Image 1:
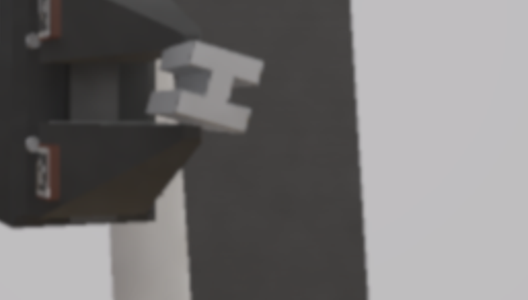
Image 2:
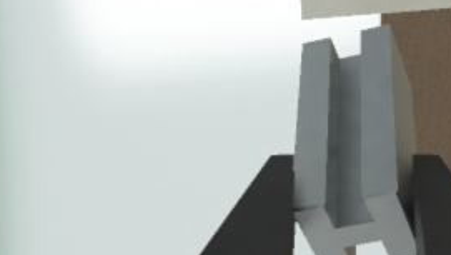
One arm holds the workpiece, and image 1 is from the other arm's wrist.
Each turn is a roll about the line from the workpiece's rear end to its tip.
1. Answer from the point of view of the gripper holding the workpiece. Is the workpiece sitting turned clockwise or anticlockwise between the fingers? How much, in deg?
16° anticlockwise

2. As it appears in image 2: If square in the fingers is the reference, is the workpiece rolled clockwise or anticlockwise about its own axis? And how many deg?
16° anticlockwise
